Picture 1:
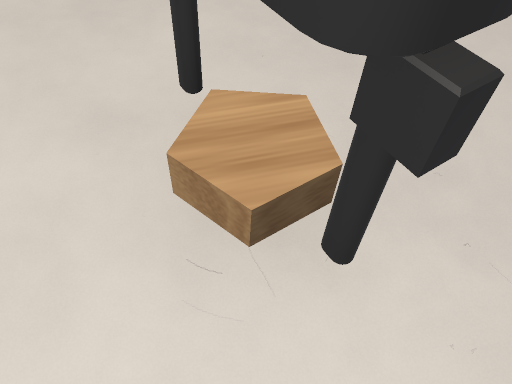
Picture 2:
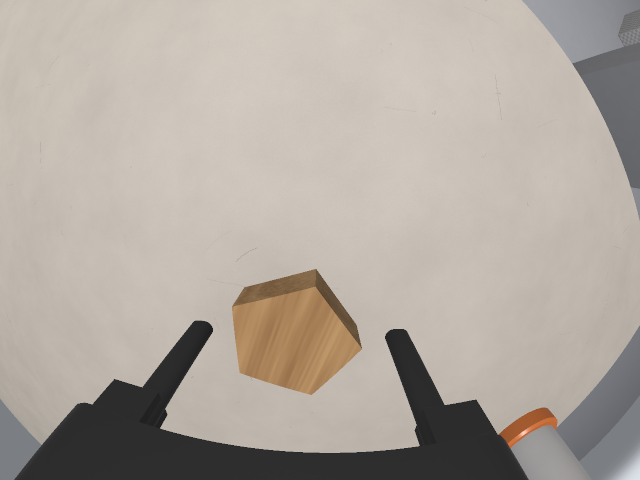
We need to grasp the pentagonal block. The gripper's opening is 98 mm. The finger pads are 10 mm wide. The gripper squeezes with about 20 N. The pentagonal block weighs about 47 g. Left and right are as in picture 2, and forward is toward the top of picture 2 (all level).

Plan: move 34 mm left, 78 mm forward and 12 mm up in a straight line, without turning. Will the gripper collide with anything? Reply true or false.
false
